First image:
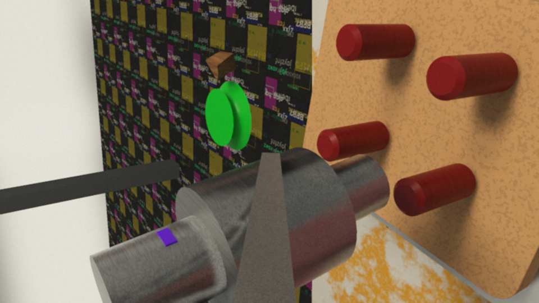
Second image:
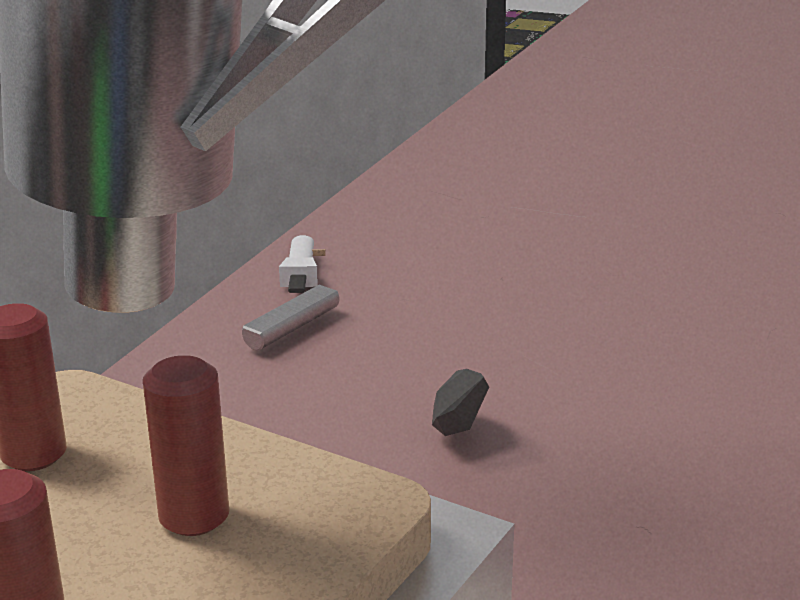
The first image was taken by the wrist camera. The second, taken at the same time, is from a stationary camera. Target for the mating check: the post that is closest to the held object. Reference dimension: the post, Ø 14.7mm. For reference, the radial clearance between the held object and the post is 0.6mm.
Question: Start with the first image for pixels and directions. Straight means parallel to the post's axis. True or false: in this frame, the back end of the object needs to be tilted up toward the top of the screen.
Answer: True
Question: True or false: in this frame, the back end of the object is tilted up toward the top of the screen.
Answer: False
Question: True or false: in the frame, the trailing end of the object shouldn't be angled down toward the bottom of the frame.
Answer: True
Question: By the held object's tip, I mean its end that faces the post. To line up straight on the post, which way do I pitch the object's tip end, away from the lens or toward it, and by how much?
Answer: Away from the lens, 6°
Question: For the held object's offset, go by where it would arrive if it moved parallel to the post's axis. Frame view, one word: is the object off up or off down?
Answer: up
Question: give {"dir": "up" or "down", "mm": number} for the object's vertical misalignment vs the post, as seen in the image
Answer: {"dir": "up", "mm": 9.5}
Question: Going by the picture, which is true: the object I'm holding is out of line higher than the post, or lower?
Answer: higher
